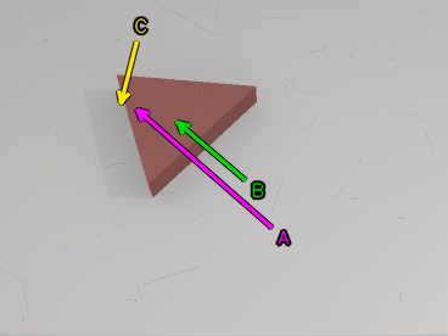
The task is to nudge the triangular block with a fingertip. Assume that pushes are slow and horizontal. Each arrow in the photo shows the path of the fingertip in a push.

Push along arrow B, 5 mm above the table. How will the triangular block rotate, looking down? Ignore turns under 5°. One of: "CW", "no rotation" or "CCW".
no rotation
